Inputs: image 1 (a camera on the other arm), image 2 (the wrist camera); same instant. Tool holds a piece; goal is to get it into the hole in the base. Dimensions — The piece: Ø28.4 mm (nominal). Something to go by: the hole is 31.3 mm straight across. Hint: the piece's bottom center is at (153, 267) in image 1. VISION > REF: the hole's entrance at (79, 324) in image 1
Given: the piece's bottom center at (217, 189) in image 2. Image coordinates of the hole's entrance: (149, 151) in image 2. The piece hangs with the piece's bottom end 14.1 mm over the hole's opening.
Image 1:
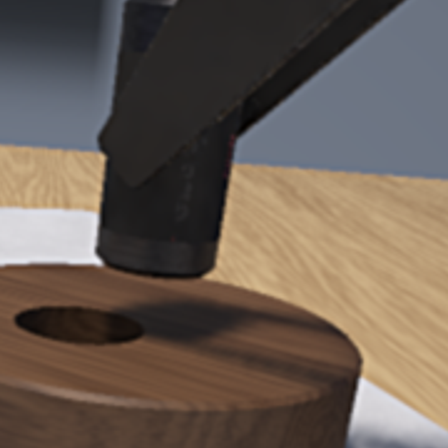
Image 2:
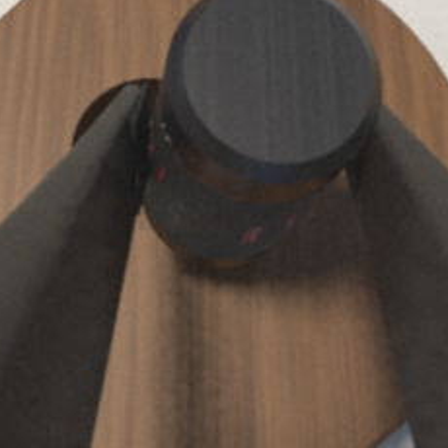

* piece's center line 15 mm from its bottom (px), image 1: (162, 202)
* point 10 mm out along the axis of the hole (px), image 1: (83, 282)
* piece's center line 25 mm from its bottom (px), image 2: (238, 147)
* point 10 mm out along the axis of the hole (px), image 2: (151, 135)
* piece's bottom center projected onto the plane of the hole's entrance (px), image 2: (210, 207)
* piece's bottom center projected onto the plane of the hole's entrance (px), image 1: (146, 325)
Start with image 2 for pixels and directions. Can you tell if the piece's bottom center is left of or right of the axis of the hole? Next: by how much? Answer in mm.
14.3 mm right
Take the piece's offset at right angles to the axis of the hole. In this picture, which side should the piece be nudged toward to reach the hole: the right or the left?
It should be nudged toward the left.
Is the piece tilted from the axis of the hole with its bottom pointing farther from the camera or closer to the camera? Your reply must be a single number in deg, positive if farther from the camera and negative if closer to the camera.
-1
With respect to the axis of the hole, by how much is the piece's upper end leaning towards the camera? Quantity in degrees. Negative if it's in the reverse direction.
-1
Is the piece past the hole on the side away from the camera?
No
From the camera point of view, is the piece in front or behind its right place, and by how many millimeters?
In front, 8.3 mm
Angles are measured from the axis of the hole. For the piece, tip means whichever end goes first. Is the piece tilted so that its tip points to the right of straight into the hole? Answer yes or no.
no
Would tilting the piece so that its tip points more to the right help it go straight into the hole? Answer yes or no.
yes
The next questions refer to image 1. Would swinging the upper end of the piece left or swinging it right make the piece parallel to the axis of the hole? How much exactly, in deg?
1° left
